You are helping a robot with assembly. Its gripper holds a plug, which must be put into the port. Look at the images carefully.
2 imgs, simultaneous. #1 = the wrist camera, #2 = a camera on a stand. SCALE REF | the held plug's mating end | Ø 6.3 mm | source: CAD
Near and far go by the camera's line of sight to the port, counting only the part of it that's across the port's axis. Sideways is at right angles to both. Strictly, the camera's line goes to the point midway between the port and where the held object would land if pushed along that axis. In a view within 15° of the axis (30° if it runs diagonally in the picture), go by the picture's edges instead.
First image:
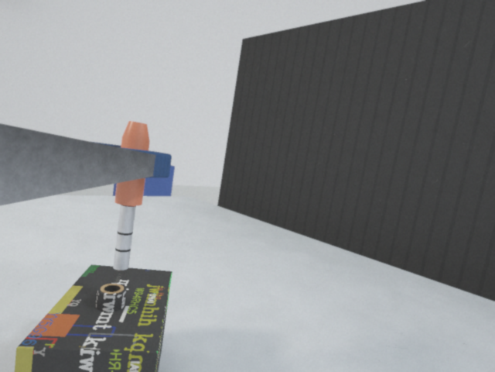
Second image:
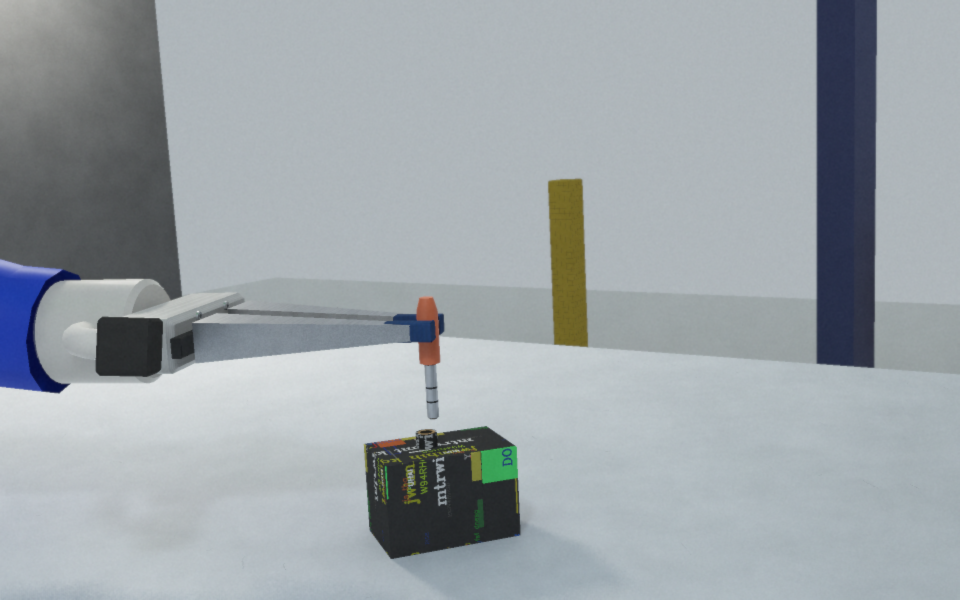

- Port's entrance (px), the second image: (426, 432)
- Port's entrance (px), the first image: (112, 288)
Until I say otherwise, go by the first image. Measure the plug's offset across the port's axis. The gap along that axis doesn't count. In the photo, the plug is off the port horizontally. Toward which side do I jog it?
The left side
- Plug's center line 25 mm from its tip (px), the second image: (430, 372)
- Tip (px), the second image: (433, 418)
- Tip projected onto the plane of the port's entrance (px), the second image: (434, 431)
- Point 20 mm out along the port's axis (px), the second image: (424, 395)
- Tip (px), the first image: (120, 269)
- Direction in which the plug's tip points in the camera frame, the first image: [-0.16, 0.98, 0.11]
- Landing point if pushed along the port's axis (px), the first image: (118, 284)
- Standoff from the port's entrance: 7 mm
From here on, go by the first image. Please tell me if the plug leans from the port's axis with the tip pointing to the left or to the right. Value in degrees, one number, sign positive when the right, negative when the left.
0
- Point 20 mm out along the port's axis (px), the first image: (117, 243)
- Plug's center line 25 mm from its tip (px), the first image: (127, 214)
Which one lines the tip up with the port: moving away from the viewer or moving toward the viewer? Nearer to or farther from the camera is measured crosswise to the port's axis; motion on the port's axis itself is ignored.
Toward
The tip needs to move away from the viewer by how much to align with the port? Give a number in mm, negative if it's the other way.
-3
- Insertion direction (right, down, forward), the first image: [-0.16, 0.98, 0.11]
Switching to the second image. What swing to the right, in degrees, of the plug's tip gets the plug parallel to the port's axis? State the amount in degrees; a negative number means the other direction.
0
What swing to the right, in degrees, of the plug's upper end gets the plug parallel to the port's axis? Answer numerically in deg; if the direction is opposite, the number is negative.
0
